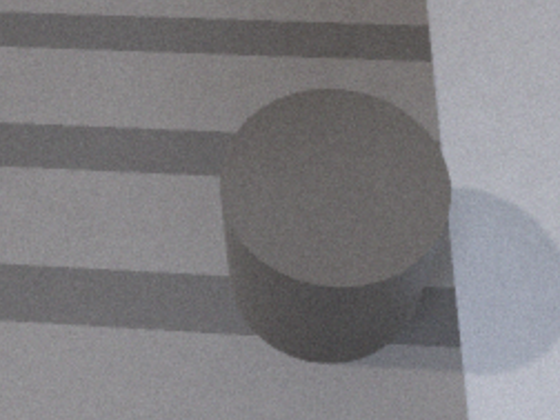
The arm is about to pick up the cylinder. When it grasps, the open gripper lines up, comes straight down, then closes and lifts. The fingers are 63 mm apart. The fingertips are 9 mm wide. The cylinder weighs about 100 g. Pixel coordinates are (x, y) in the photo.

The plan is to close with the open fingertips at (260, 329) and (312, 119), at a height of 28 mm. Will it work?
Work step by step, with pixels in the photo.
Way in: clear.
The fingers overlap it by 20 mm from their tips.
Width at the pads: 53 mm
Once gripped, the pads press on it about 10° from head-on.
Weight: about 100 g
Center of mass: (328, 227), 10 mm horizontally from the middle of where it's gripped
The pads can hold that.
Answer: Yes
